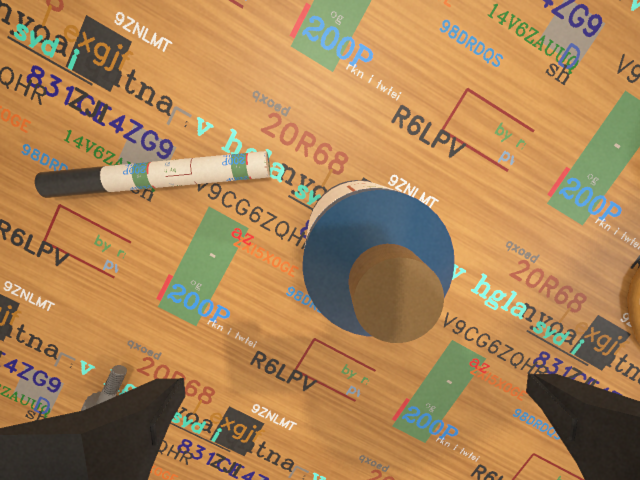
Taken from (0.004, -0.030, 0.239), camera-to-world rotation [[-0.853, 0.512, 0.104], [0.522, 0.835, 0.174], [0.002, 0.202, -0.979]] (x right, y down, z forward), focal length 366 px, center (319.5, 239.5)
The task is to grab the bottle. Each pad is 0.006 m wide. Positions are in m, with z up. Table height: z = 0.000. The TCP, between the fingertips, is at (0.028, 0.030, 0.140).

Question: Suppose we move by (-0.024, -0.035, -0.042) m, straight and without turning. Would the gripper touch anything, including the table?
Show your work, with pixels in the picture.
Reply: Path of the gripper's tip: (355, 384) to (353, 221)
Height above the table: 0.140 m to 0.098 m
Nothing is in the way.
Answer: No
